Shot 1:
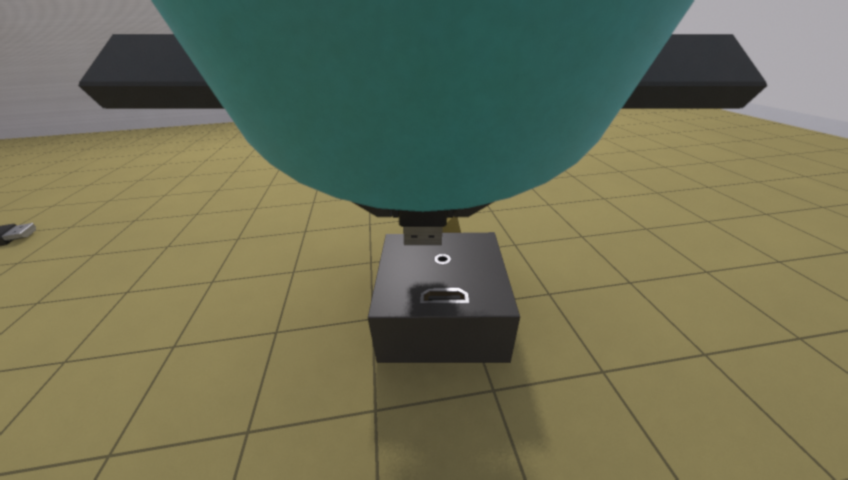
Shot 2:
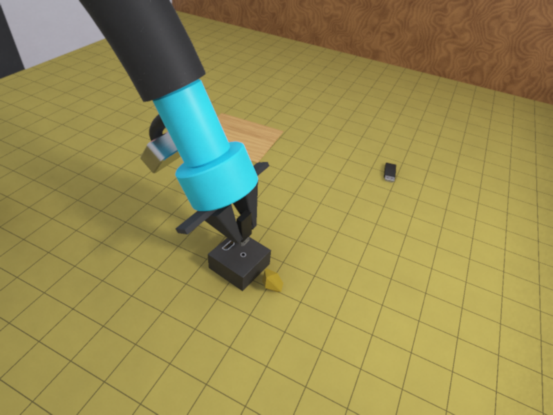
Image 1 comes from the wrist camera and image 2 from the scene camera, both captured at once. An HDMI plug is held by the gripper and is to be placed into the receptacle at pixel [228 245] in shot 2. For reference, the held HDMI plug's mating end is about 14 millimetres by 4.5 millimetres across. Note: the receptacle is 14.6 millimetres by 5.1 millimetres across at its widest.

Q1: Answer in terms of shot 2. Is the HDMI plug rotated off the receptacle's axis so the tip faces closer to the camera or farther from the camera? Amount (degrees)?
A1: Farther, 1°
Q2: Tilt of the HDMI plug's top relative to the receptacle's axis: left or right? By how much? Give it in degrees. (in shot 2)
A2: Left, 2°
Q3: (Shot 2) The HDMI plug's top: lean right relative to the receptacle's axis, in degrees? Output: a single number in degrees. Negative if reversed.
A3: -2
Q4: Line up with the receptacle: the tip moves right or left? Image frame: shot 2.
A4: Left
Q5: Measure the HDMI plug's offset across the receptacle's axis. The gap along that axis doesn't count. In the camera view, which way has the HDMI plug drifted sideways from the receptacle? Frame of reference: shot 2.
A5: To the right
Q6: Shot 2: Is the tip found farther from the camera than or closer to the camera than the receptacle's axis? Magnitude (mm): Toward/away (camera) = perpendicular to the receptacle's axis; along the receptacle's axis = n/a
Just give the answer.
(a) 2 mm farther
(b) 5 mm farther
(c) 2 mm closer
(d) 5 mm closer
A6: d
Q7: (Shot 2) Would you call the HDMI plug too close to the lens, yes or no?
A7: Yes
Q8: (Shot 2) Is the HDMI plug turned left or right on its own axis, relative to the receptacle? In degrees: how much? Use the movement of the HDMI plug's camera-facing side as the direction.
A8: Right, 1°
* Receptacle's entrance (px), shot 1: (444, 295)
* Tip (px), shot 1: (422, 242)
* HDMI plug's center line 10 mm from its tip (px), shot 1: (422, 219)
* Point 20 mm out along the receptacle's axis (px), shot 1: (444, 249)
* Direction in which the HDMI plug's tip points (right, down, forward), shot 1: [0.00, 0.80, 0.61]
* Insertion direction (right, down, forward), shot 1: [0.04, 0.81, 0.59]
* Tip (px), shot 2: (245, 242)
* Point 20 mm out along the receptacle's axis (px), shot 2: (228, 233)
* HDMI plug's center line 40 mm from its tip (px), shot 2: (244, 216)
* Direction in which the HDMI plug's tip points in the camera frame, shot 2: [-0.03, 0.72, 0.69]
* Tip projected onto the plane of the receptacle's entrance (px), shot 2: (244, 249)
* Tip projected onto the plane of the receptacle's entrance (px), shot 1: (423, 265)
